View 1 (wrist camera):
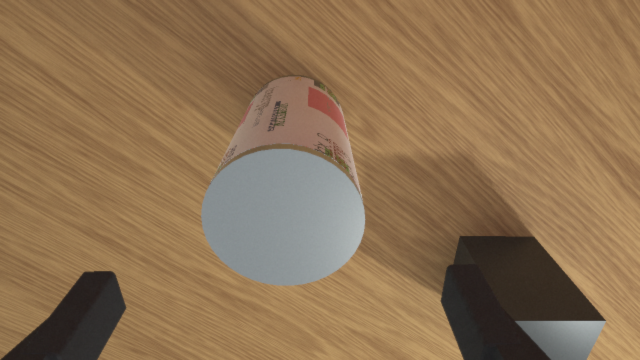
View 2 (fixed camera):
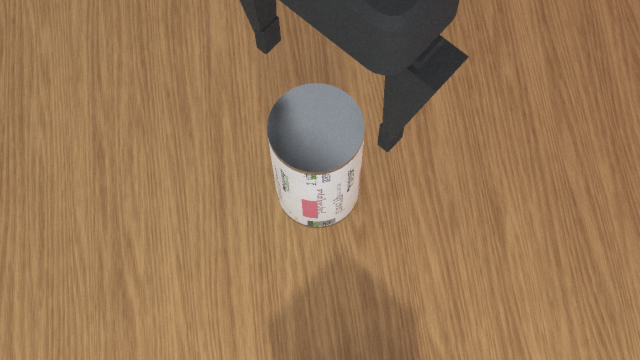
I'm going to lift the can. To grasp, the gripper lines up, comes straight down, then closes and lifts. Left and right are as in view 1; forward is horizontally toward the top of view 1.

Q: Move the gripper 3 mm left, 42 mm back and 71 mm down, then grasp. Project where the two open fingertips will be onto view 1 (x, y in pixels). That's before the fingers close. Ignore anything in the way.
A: [197, 251] and [381, 247]

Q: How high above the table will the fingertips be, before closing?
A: 96 mm

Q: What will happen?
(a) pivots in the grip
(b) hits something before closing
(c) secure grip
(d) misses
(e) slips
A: e

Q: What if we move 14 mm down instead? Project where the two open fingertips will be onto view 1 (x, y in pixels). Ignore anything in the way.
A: [140, 259] and [430, 254]

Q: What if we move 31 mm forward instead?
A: [92, 197] and [461, 191]

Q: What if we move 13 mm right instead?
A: [168, 289] and [488, 283]

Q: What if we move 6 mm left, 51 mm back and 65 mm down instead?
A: [190, 273] and [376, 270]

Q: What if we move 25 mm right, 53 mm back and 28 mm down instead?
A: [241, 336] and [462, 331]

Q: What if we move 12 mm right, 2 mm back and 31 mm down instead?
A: [194, 232] and [449, 228]

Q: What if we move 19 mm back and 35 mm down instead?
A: [172, 263] and [409, 259]
